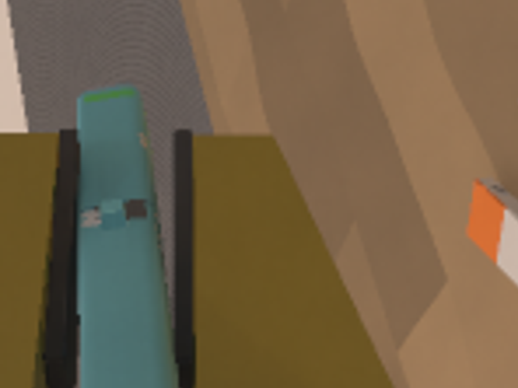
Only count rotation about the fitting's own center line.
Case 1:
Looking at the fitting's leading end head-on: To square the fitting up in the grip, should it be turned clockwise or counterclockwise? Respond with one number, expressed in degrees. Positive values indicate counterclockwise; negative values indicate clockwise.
+9
